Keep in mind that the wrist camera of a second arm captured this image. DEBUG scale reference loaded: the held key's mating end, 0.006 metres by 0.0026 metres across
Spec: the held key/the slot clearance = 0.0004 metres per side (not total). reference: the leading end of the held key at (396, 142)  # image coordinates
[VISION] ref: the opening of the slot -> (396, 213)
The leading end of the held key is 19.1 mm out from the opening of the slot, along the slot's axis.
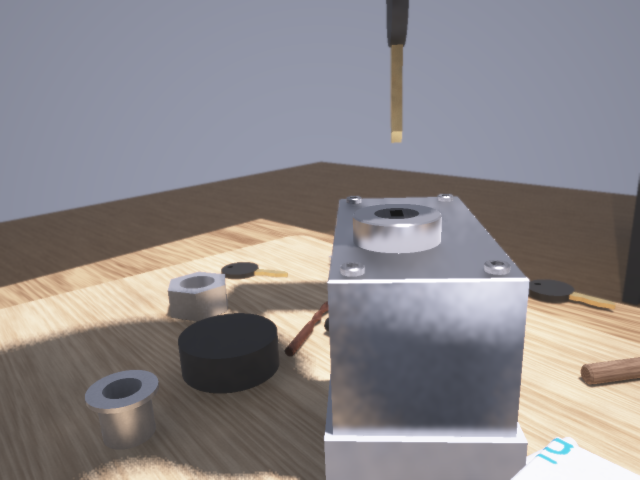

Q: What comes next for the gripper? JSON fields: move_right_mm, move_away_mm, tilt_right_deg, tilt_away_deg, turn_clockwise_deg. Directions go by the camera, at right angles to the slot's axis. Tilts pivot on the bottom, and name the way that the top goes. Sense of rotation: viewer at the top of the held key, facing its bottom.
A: {"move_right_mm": 0.2, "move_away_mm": 0.3, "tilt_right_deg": 0, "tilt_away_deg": 0, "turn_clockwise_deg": 0}
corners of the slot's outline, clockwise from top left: (389, 210), (401, 210), (404, 216), (391, 216)
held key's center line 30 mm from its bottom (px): (396, 17)
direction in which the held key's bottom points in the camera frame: [0.04, 0.96, 0.29]
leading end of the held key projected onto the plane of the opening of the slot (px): (395, 213)
